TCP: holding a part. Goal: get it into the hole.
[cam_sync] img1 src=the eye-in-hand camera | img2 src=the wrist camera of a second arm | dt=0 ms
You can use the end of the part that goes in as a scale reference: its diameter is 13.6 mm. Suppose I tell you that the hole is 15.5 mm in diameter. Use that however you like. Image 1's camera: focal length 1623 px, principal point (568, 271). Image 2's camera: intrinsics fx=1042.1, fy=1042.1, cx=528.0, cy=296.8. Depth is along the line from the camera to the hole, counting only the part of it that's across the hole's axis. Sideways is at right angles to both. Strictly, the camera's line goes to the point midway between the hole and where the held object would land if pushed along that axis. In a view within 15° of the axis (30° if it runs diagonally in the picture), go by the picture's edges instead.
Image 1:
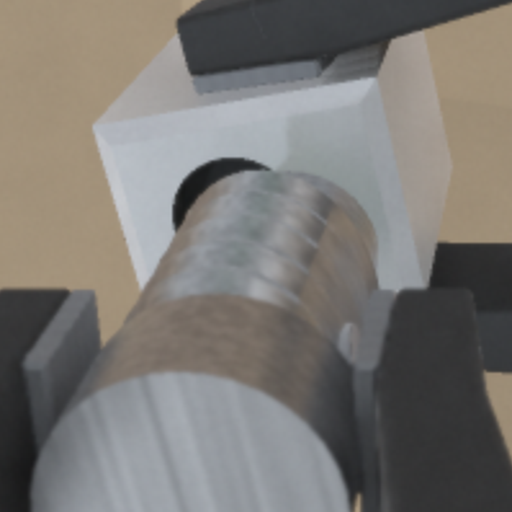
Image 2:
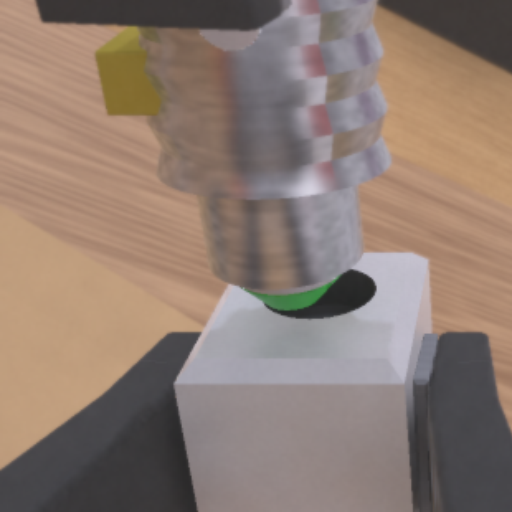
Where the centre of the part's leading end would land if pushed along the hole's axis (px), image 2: (295, 320)
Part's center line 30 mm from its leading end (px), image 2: (262, 68)
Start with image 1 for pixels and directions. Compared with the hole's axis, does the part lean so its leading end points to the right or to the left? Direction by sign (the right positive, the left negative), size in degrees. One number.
-1
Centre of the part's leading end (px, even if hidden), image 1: (302, 231)
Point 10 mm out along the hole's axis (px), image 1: (220, 250)
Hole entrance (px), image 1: (237, 219)
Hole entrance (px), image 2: (319, 291)
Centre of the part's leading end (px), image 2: (292, 297)
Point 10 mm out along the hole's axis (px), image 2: (312, 224)
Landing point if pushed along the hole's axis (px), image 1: (306, 221)
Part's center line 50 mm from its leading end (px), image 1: (222, 434)
